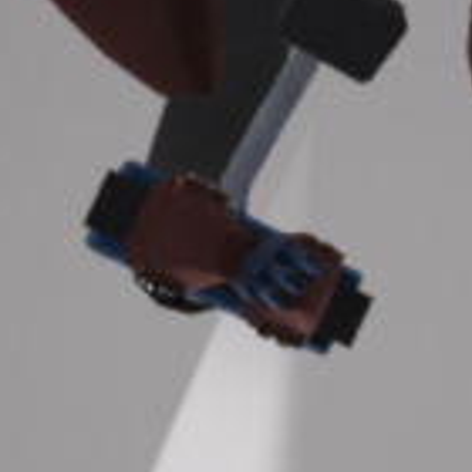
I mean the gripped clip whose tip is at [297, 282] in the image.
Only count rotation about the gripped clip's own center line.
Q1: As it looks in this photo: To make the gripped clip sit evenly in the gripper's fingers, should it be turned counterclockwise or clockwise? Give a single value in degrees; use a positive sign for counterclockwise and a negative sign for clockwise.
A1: 19.2
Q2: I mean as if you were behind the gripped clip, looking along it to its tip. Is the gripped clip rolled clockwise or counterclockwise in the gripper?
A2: counterclockwise
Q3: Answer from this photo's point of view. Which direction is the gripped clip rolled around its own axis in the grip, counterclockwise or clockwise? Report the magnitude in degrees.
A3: clockwise, 19.2°
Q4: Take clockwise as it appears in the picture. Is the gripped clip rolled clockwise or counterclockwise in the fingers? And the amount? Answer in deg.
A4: clockwise, 19.2°
